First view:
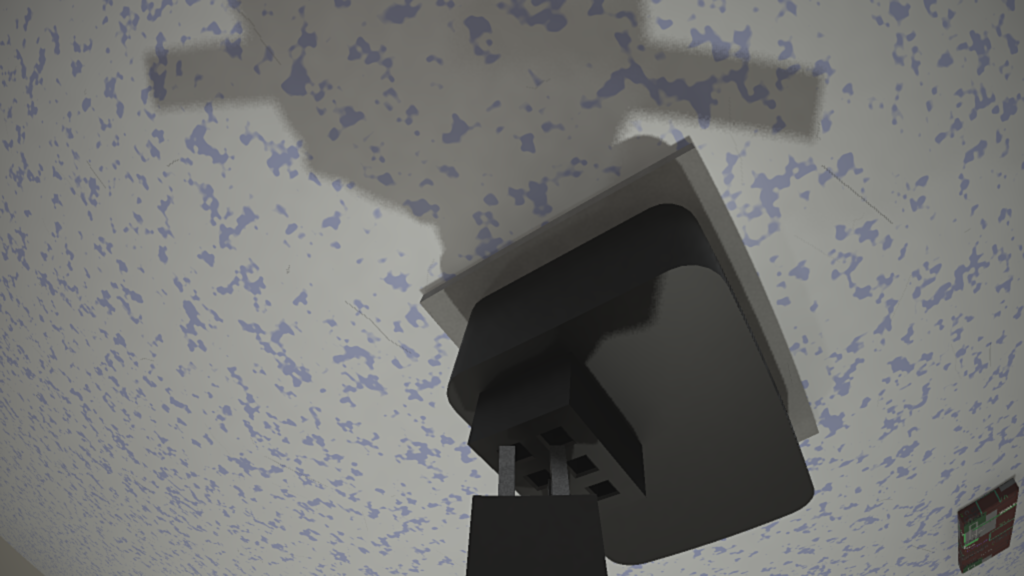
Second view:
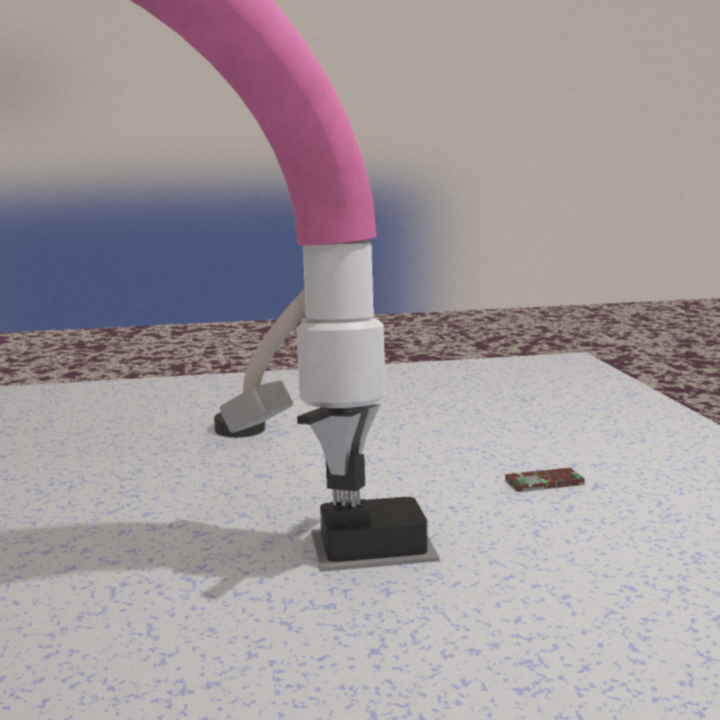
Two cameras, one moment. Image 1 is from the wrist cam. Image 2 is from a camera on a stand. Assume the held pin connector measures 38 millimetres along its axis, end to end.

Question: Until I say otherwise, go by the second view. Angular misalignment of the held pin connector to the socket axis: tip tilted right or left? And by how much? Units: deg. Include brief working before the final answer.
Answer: Tip at (346,504)
20 mm back along its center line: (345,478)
If it were straight, that would be at (346,479)
The difference has a component of 0.5 px left
At about 1.31 px/mm, that's 0.5 / 1.31 = 0.4 mm
Its back end leans asin(0.4 / 20) = 1° that way, so its tip points right
=> right, 1°
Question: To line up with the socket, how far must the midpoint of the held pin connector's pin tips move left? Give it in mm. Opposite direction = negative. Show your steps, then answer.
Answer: Tip at (346,504), socket at (349,505)
Gap along the axis ≈ 2.8 mm
Pushed straight in, it lands at (346,507)
Its miss has a component of 3.0 px left
Scale that way ≈ 1.3 px/mm
Offset = 3.0 / 1.3 = 2.3 mm
=> -2.3
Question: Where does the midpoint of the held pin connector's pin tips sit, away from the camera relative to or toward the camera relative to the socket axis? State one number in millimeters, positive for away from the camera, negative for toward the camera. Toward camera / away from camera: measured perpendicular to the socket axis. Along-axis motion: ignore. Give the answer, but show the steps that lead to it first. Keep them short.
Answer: The second view: tip at (346,504), socket at (349,505)
The first view: tip at (531,483), socket at (560,473)
Let g be the gap along the axis, d the offset away from the second view's camera, and s the offset to the right in the second view
s ≈ -2.3 mm
In the second view it looks 0.8 mm out along the axis: 0.92 g + 0.4 d = 0.8
In the first view it looks -4.9 mm across the axis (right is positive): 0.9 d + 0.43 s = -4.9
Solving: g = 2.8 mm, d = -4.3 mm
=> -4.3
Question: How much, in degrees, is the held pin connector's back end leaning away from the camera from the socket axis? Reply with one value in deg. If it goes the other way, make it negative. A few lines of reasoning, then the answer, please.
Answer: Tip at (346,504)
20 mm back along its center line: (345,478)
If it were straight, that would be at (346,479)
The difference has a component of 1.3 px away from the camera
At about 0.49 px/mm, that's 1.3 / 0.49 = 2.7 mm
Its back end leans asin(2.7 / 20) = 8° that way, so its tip points toward the camera
=> 8
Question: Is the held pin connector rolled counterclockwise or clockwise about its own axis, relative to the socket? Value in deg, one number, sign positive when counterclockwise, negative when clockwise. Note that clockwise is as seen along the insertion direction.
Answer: -34
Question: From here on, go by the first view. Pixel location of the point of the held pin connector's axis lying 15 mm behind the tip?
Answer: (533,555)
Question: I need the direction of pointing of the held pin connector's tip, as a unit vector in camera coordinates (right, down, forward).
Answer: [0.01, -0.46, 0.89]
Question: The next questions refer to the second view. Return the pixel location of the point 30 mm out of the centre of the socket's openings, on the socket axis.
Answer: (349,468)
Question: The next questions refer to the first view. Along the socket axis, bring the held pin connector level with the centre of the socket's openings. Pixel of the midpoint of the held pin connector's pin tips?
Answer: (532,471)
